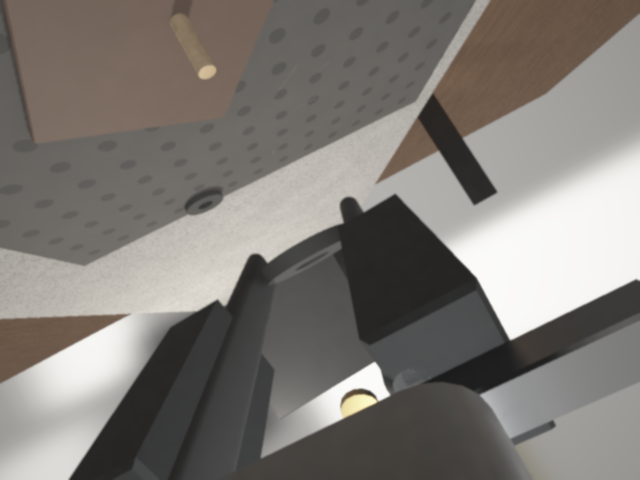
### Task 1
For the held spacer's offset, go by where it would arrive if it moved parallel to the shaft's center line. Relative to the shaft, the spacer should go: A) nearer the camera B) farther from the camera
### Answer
A

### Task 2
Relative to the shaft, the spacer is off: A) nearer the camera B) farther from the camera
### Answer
B
